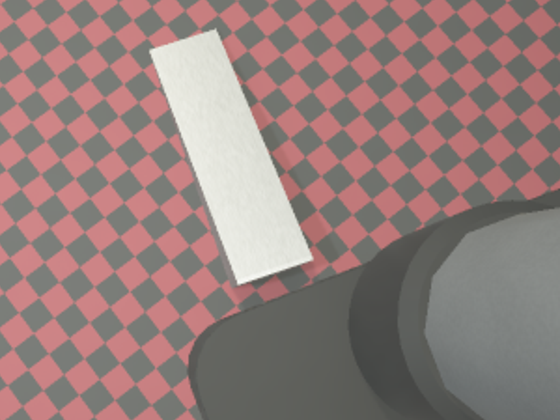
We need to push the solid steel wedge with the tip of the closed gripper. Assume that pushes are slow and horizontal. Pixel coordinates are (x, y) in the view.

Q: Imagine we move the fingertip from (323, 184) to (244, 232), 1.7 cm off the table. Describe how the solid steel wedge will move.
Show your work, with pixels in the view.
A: In the view, it goes mostly left.
The center of mass is at (236, 183). Projected to the push's height, it's at (238, 179).
The push's line passes below the center of mass.
Pushing left, below the center of mass, turns it clockwise.
Answer: It slides, and turns clockwise by about 25° (seen from above).
